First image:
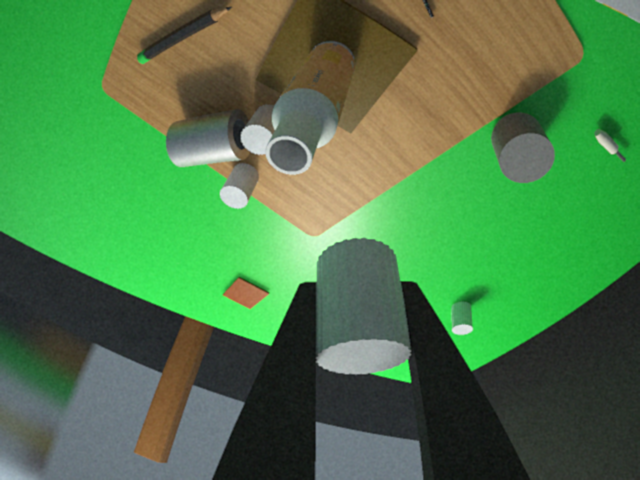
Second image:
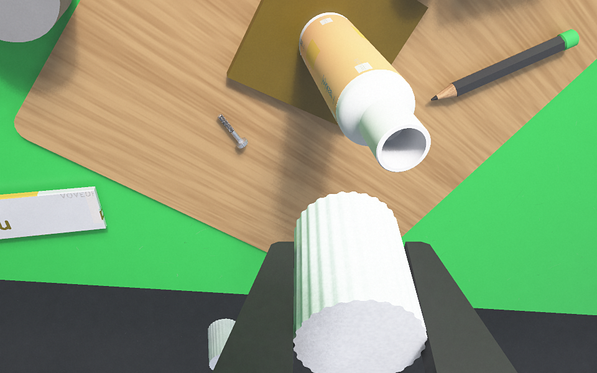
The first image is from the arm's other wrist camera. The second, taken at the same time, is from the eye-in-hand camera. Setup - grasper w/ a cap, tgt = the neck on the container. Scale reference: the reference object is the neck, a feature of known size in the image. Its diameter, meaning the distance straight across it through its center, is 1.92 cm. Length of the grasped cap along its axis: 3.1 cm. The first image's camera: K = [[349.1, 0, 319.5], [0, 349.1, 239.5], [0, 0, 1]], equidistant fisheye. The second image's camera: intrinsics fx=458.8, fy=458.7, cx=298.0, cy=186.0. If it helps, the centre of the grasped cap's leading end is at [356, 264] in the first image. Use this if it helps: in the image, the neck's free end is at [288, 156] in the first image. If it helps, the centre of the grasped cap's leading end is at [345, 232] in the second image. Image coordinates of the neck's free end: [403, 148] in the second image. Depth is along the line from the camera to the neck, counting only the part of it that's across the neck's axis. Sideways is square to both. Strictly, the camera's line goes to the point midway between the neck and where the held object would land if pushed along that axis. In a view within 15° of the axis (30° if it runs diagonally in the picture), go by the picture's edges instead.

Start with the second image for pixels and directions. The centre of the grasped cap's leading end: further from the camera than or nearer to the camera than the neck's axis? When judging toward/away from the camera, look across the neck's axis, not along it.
nearer
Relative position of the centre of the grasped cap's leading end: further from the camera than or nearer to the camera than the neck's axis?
nearer
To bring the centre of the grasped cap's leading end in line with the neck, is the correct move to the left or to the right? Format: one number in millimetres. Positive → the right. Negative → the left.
25.5
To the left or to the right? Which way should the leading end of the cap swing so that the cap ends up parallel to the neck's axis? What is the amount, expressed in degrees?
left, 9.1 degrees
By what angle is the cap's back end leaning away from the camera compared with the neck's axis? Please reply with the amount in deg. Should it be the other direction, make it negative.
-5.4
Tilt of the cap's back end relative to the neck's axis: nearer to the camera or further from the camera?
nearer
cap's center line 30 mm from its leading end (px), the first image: [363, 355]
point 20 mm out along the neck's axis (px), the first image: [274, 188]
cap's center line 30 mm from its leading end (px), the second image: [359, 339]
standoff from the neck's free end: 43.5 mm
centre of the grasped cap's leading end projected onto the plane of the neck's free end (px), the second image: [309, 142]
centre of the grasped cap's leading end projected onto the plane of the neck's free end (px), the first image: [369, 177]
